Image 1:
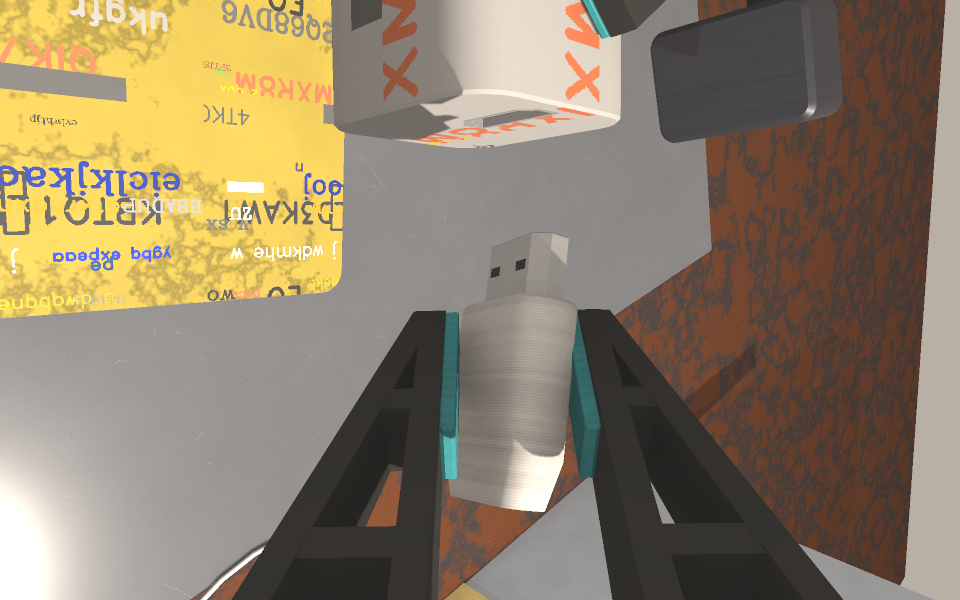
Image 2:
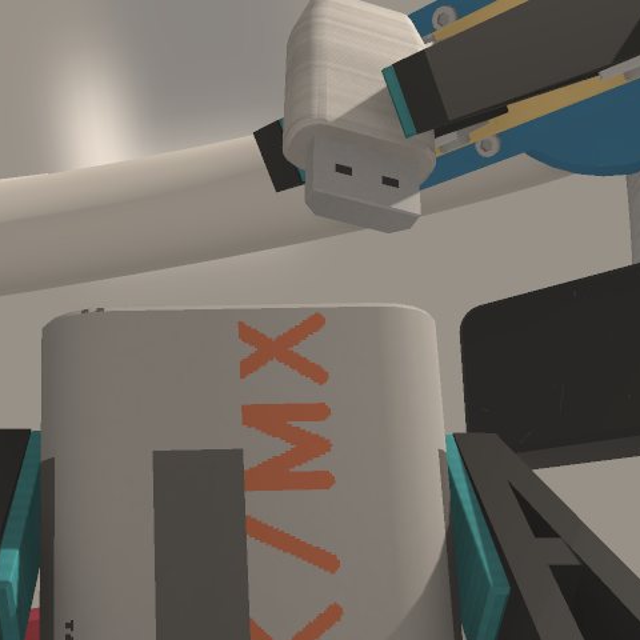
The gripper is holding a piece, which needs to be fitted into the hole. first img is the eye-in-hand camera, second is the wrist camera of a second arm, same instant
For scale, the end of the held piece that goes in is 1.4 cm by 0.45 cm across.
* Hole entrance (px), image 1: x=504, y=118
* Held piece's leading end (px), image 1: x=524, y=243
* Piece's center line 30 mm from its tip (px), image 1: x=499, y=464
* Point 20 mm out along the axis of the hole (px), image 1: x=505, y=250
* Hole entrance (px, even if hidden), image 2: x=299, y=355
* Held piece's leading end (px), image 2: x=359, y=214
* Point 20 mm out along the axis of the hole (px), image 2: x=290, y=188
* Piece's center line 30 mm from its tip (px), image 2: x=357, y=46
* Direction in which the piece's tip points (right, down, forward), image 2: [-0.08, 0.87, -0.49]
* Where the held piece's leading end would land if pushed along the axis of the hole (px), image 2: x=370, y=366
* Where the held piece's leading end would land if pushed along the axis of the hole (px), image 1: x=523, y=103
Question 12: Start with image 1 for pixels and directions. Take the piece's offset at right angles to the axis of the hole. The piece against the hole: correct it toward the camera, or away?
away
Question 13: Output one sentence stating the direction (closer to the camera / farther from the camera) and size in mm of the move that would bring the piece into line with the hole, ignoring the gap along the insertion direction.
Move it 10.4 mm farther from the camera.
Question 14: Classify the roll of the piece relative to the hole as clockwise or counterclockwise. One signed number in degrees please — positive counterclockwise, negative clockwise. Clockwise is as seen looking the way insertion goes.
+13
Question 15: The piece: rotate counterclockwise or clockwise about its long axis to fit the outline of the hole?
Clockwise
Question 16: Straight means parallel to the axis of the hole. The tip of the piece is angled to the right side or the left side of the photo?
It is angled to the right side.
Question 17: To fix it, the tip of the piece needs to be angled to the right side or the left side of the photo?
It needs to be angled to the left side.
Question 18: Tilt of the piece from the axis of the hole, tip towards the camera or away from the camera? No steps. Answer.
Away
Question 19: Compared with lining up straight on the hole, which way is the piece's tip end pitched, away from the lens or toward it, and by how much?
Away from the lens, 17°
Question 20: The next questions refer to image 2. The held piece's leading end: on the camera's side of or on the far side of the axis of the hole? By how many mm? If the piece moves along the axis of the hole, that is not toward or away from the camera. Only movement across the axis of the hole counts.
Far side, 7.3 mm
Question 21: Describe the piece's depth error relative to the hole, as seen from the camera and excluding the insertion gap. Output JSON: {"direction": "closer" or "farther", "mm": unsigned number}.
{"direction": "farther", "mm": 7.3}
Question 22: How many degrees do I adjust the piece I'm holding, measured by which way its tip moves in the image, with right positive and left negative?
3°
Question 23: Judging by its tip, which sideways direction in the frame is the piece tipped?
Left
